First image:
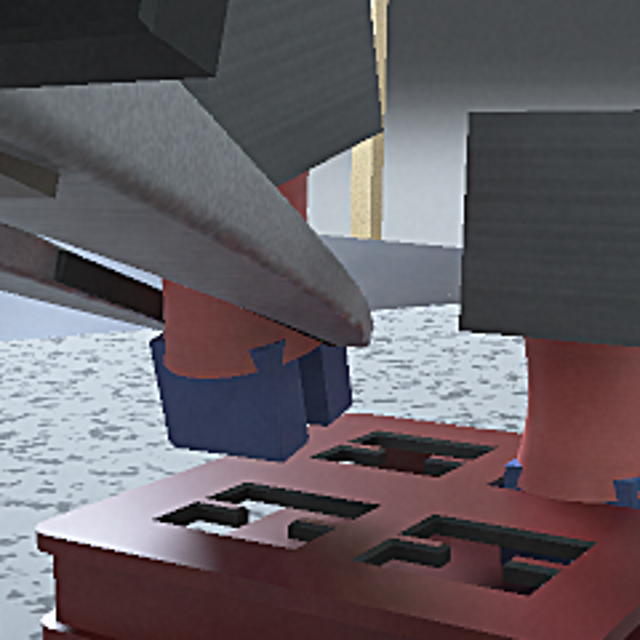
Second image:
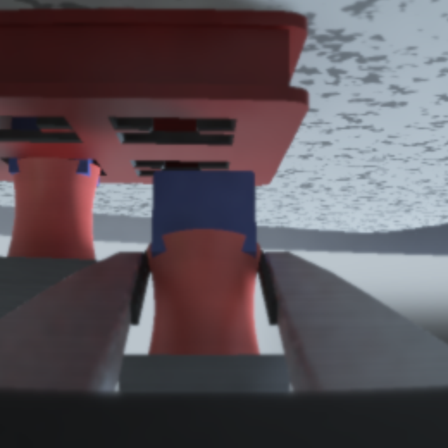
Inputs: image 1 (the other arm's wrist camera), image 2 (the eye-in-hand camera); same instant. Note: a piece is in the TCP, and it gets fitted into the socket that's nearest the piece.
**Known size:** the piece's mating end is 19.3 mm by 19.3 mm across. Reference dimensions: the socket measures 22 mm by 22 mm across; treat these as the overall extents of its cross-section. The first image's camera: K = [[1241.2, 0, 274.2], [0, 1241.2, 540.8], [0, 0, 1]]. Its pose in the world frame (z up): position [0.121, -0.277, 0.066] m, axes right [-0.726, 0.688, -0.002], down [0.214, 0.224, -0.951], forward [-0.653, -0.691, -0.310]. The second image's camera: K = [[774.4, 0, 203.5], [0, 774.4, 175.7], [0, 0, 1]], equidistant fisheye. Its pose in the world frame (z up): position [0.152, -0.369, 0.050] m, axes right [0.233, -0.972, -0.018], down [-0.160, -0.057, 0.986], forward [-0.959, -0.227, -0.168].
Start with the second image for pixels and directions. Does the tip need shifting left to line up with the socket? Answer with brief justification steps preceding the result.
Tip at (204, 188), socket at (174, 132)
Gap along the axis ≈ 9.8 mm
Pushed straight in, it lands at (204, 140)
Its miss has a component of 30.6 px right
Scale that way ≈ 5.04 px/mm
Offset = 30.6 / 5.04 = 6.1 mm
=> yes
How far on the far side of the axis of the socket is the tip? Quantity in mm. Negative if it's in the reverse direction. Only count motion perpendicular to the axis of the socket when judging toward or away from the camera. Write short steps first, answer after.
The second image: tip at (204, 188), socket at (174, 132)
The first image: tip at (263, 428), socket at (268, 512)
Let g be the gap along the axis, d the offset away from the second image's camera, and s the offset to the right in the second image
s ≈ 6.1 mm
In the second image it looks 11.2 mm out along the axis: 0.97 g + 0.22 d = 11.2
In the first image it looks -0.8 mm across the axis (right is positive): 0.57 d - 0.82 s = -0.8
Solving: g = 9.9 mm, d = 7.4 mm
=> +7.4
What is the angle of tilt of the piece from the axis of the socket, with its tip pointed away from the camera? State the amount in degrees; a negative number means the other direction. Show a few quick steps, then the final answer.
If it were straight, the piece would be seen about 81° from end-on
It's seen about 68° from end-on
Its rear end leans 81 - 68 = 13° towards the camera, so its tip points away from the camera
=> +13
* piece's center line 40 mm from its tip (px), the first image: (216, 144)
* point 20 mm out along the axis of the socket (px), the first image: (268, 369)
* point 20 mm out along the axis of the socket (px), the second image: (171, 235)
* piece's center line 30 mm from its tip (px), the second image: (204, 336)
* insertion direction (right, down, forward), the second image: [0.02, -0.99, 0.17]
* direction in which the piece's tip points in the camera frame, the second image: [0.00, -0.92, 0.39]
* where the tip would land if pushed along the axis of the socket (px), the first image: (263, 493)
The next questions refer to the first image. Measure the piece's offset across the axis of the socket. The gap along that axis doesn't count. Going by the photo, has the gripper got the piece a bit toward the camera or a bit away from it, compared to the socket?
A bit away from the camera, 9.6 mm.
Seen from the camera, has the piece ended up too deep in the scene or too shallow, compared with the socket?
Too deep
